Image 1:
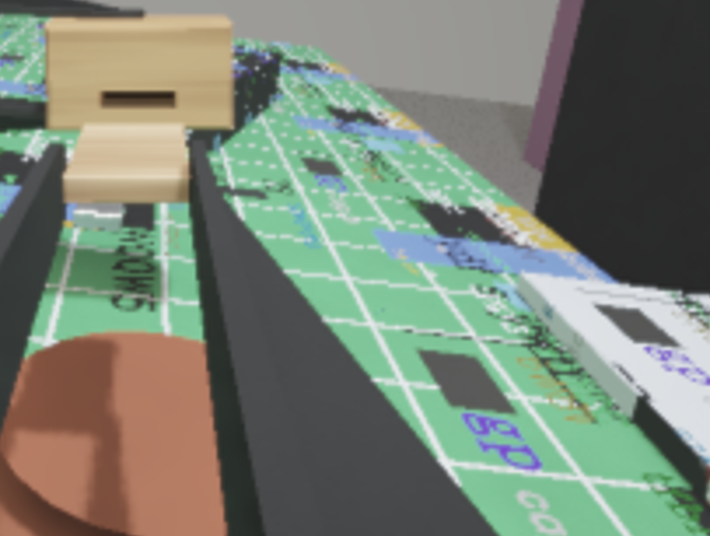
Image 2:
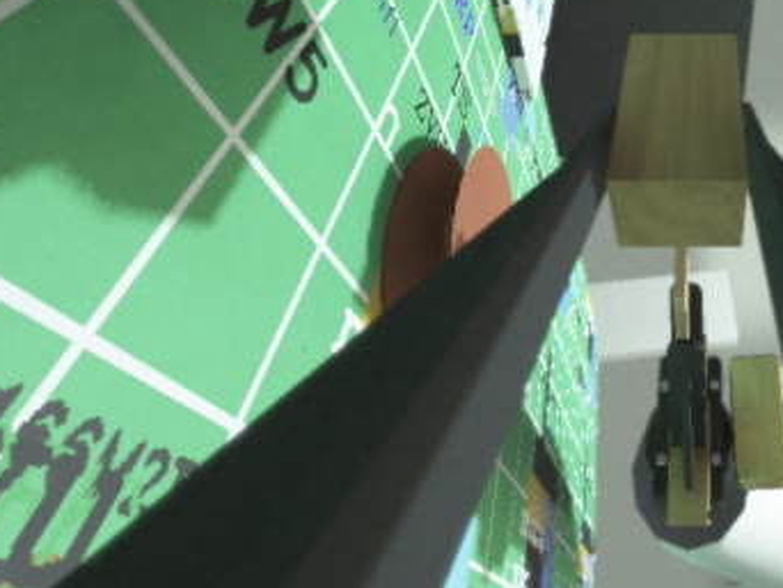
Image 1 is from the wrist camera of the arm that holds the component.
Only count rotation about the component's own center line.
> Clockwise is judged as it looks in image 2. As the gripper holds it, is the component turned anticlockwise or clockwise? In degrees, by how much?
0 deg
